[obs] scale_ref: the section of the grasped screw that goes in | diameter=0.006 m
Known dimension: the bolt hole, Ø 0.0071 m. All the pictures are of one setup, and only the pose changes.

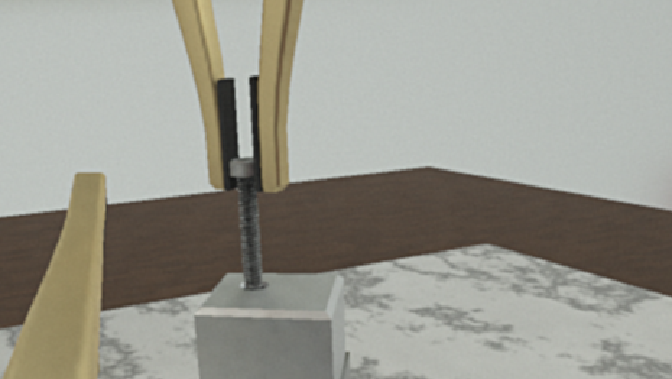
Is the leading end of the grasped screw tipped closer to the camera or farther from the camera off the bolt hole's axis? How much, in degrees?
0.0 degrees
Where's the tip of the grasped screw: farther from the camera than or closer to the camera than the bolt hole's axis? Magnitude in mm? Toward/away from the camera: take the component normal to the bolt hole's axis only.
closer, 0.4 mm
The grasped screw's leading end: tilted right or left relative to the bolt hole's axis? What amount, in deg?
0.0 degrees
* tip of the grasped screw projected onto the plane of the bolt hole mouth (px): [253, 285]

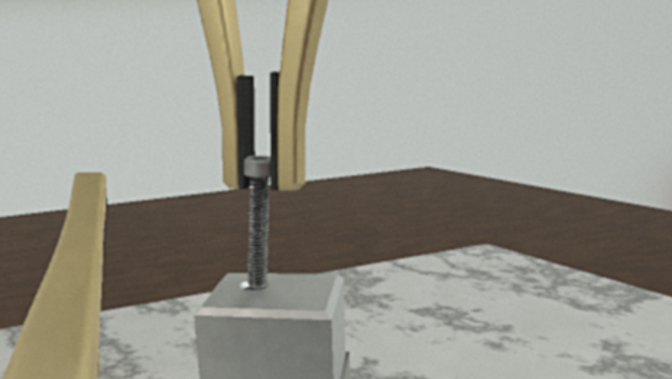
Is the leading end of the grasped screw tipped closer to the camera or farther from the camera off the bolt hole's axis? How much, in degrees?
farther, 3.8 degrees
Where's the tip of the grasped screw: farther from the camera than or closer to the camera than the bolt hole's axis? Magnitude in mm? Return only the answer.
closer, 1.2 mm
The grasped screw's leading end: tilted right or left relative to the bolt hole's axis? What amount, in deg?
left, 4.6 degrees
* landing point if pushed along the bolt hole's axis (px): [257, 286]

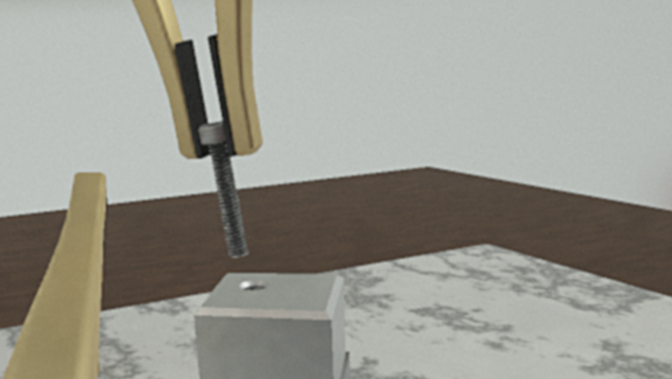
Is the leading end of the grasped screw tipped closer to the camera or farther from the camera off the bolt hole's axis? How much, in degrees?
farther, 3.5 degrees
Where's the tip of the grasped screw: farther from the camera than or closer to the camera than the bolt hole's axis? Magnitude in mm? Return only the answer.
closer, 6.3 mm
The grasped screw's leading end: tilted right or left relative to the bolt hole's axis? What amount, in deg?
right, 6.1 degrees
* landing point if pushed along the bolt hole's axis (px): [241, 292]
